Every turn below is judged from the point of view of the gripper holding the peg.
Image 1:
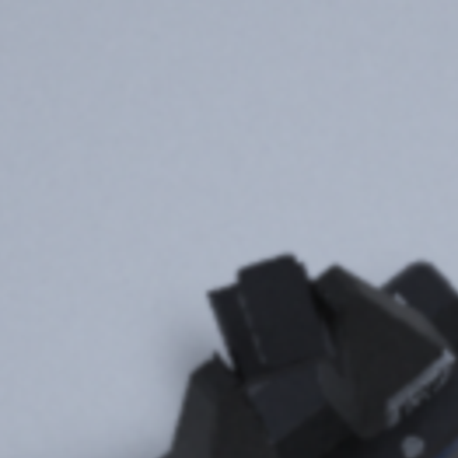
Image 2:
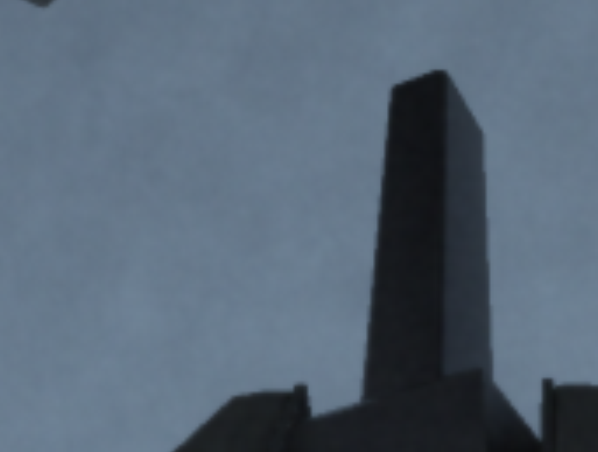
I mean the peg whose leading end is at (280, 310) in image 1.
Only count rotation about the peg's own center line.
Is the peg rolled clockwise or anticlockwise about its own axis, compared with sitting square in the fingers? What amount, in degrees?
19° anticlockwise
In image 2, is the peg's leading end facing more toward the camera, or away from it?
Away
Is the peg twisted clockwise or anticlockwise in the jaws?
Anticlockwise
